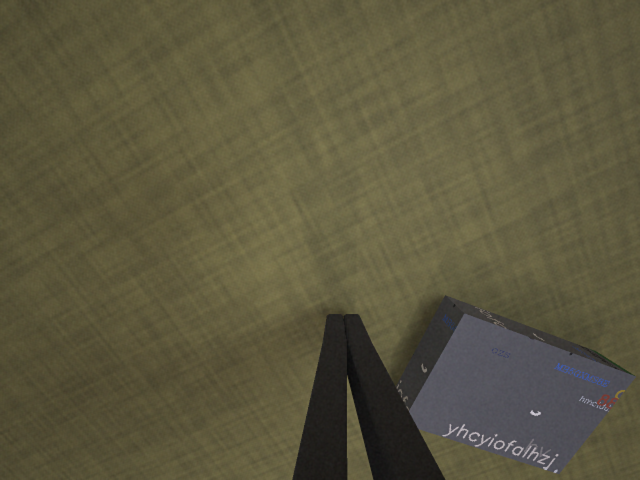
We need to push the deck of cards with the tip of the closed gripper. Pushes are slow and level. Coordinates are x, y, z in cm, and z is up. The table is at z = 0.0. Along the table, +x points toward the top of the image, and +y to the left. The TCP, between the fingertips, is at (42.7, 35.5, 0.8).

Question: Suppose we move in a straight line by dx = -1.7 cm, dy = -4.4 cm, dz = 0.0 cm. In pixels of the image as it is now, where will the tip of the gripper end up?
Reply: (439, 363)

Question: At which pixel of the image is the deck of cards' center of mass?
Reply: (502, 386)

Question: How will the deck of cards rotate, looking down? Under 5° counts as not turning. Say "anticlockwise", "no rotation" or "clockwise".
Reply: no rotation

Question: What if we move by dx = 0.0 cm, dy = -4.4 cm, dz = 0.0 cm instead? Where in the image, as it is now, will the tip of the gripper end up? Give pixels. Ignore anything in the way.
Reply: (443, 330)
